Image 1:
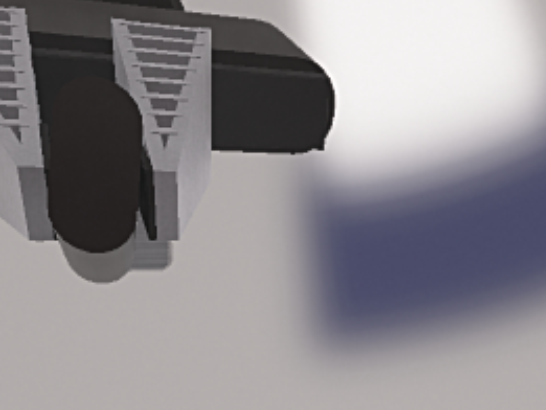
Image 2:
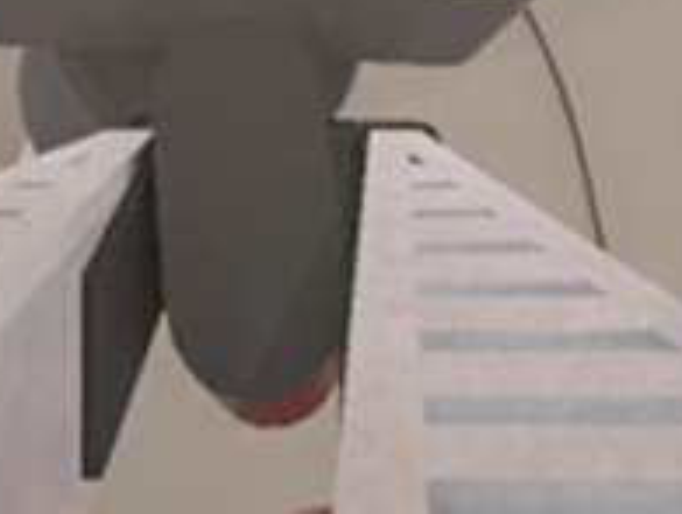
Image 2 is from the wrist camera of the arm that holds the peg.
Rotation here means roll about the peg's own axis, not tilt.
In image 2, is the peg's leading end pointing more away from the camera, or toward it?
Away
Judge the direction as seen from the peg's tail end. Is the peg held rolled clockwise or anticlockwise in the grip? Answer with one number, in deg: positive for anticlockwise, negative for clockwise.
11
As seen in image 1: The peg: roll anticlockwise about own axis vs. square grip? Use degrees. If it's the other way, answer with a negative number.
-11
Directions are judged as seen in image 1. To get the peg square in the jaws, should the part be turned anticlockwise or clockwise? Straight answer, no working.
Anticlockwise
